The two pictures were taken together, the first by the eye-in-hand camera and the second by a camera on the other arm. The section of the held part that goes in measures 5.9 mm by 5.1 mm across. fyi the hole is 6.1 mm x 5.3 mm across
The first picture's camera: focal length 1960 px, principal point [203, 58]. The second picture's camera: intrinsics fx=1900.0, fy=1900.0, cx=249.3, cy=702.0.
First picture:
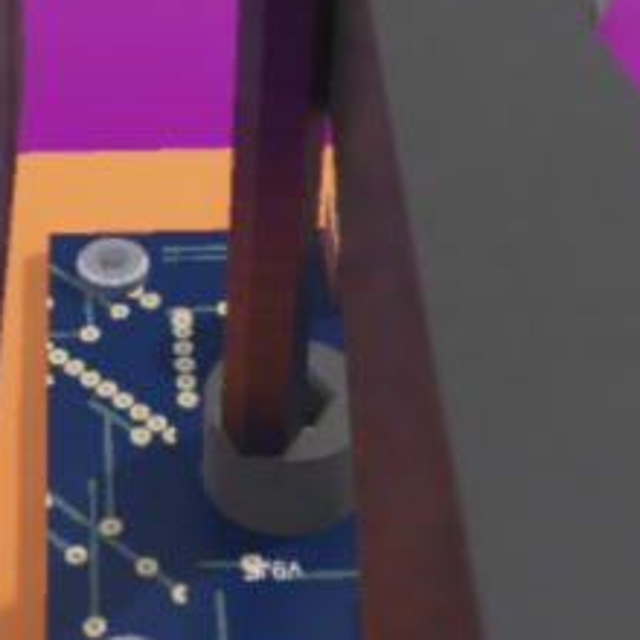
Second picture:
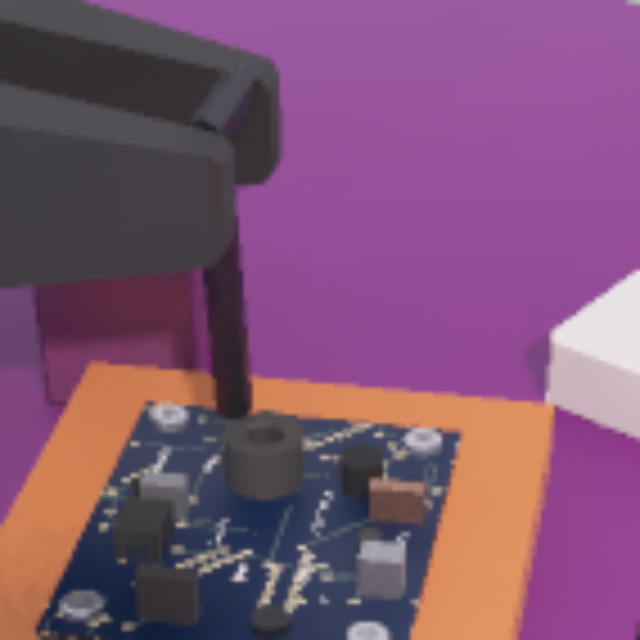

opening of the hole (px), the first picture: [288, 397]
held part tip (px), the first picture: [261, 432]
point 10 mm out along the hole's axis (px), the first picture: [295, 296]
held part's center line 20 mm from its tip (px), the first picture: [273, 226]
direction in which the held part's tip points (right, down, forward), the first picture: [-0.02, 0.78, 0.62]
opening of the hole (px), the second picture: [263, 432]
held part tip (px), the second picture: [235, 411]
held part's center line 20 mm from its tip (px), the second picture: [224, 294]
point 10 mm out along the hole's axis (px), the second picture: [262, 376]
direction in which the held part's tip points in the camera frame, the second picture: [0.07, 0.76, 0.65]
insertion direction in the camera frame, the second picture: [0.03, 0.75, 0.66]
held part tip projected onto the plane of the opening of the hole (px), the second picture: [235, 421]
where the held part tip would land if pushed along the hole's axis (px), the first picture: [260, 449]

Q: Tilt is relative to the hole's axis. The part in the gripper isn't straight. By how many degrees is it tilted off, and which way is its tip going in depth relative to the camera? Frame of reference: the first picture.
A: 2°, tip away from the camera

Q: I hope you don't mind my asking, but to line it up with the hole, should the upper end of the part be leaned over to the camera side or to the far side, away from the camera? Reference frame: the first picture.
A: Far side

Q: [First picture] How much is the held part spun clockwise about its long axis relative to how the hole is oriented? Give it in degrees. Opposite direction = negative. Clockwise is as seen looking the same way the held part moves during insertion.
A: 3

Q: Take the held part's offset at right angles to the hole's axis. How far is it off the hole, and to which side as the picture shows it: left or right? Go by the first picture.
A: 1.8 mm to the left

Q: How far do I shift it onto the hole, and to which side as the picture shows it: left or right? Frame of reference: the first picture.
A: 1.8 mm to the right

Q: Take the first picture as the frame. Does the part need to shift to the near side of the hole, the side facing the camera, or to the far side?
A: far

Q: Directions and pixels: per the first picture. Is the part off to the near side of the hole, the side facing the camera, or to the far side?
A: near

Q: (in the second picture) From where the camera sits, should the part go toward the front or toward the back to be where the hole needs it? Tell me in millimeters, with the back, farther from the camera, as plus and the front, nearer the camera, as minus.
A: -3.6 mm

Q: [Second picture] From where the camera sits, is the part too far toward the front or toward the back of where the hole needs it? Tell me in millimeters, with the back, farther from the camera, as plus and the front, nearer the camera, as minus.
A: +3.6 mm
